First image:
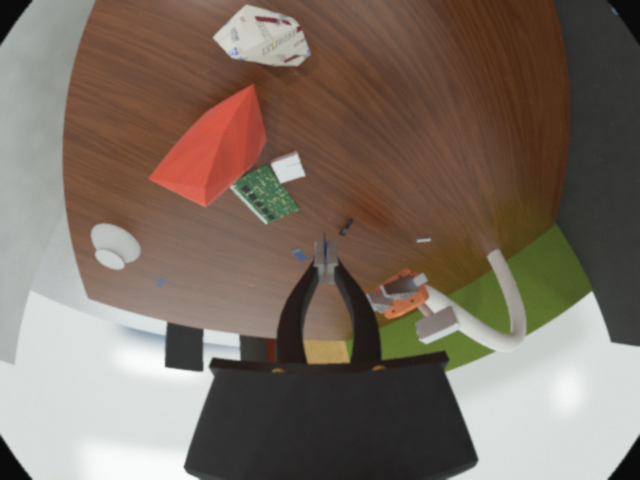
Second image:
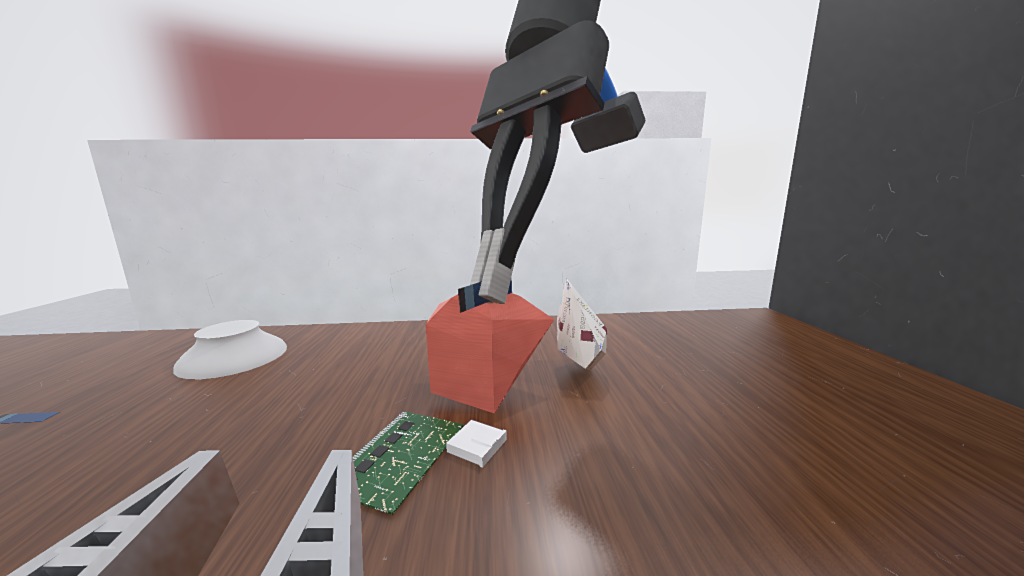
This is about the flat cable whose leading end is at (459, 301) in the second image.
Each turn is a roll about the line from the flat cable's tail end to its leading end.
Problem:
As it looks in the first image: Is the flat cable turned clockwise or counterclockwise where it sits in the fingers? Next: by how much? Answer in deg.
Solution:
Counterclockwise, 9 deg
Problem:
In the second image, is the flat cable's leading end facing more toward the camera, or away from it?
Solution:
Toward
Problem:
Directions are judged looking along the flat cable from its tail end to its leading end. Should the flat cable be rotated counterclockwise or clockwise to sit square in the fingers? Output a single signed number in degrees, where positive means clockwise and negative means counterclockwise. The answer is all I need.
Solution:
9
